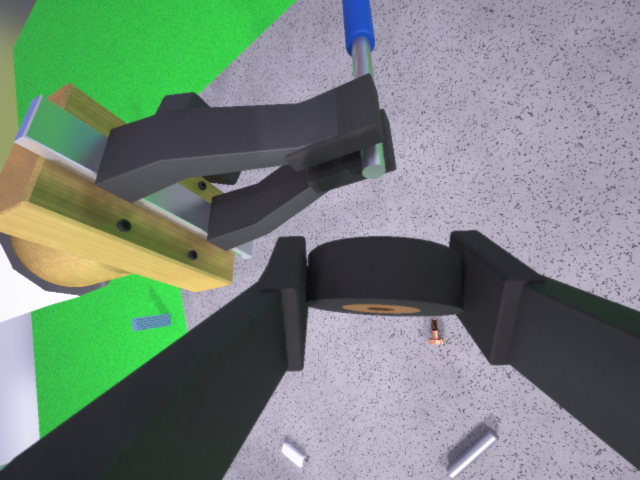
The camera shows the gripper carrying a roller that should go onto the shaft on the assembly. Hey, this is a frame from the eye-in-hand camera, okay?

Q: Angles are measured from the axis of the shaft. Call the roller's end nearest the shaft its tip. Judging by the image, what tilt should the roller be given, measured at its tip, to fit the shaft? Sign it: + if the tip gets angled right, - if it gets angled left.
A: -7°

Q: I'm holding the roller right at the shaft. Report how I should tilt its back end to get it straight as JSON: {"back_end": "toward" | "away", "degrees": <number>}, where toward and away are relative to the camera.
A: {"back_end": "toward", "degrees": 6}

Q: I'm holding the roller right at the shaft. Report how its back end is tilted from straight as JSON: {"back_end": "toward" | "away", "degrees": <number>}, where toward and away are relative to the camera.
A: {"back_end": "away", "degrees": 6}

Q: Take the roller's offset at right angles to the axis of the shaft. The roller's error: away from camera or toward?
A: Away from the camera.

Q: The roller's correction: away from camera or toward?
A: Toward the camera.
